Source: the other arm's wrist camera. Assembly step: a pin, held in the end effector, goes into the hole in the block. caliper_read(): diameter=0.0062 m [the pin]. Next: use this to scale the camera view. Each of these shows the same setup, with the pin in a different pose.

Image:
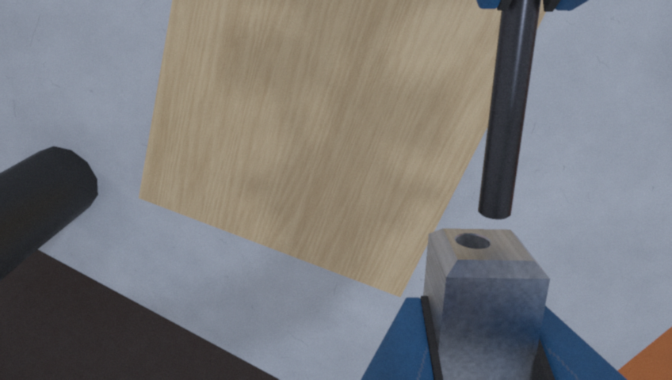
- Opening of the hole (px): (473, 240)
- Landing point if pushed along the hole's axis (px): (490, 237)
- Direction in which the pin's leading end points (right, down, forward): [-0.02, 0.95, 0.32]

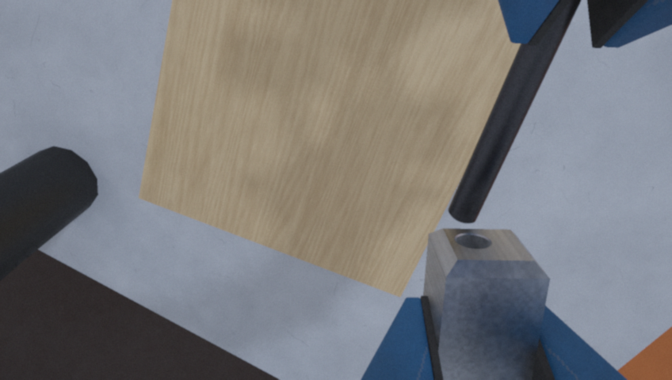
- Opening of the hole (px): (473, 240)
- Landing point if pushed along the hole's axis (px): (460, 220)
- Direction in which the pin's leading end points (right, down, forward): [-0.25, 0.83, 0.50]

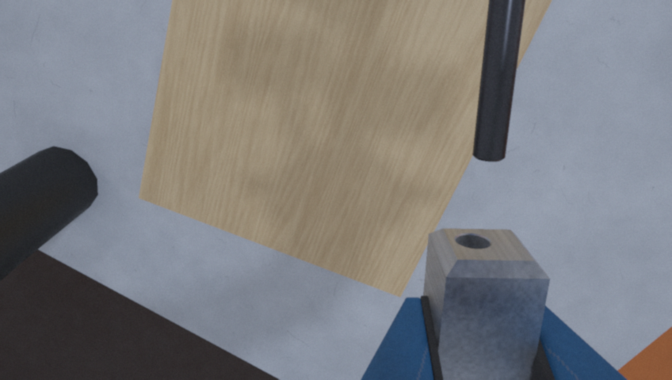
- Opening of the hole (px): (473, 240)
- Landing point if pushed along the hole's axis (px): (479, 227)
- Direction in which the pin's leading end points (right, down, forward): [-0.01, 0.94, 0.34]

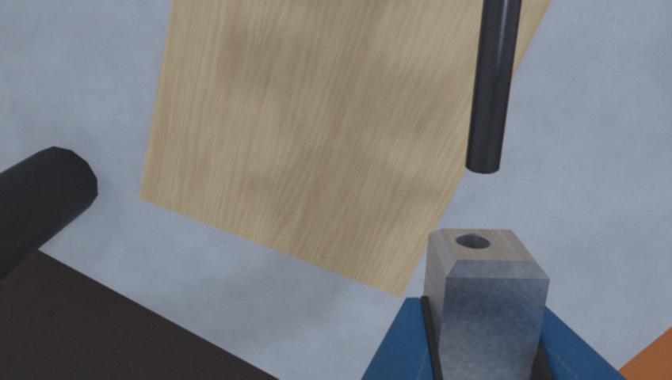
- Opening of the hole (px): (473, 240)
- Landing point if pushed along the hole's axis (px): (473, 240)
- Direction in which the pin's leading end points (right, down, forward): [-0.02, 0.94, 0.34]

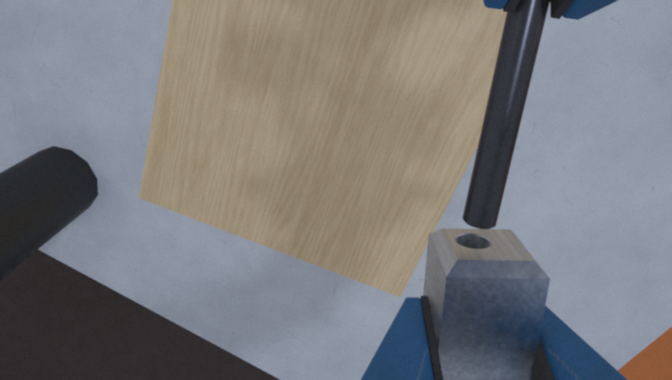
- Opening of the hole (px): (473, 240)
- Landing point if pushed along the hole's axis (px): (475, 245)
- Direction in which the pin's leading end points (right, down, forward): [-0.12, 0.94, 0.32]

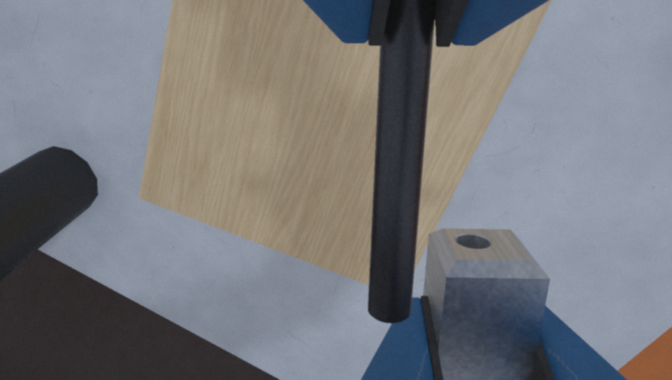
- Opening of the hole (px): (473, 240)
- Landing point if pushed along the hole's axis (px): (388, 320)
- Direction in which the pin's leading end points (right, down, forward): [-0.02, 0.94, 0.34]

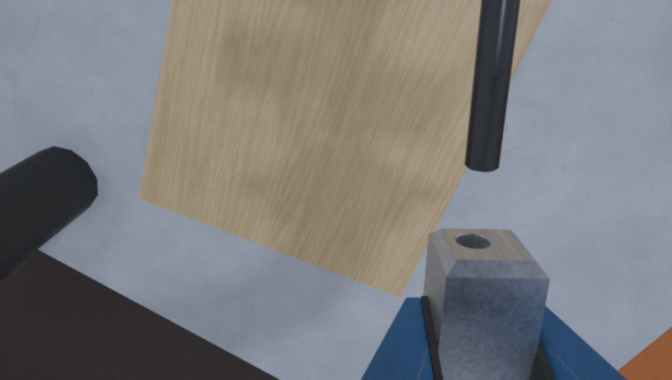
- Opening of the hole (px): (473, 240)
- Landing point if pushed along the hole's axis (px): (472, 240)
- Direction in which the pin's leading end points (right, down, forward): [-0.01, 0.94, 0.34]

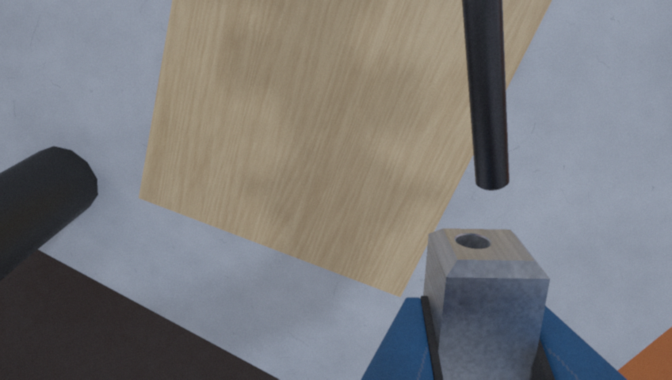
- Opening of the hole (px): (473, 240)
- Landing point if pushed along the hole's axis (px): (485, 237)
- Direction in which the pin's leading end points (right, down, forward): [0.19, 0.86, 0.47]
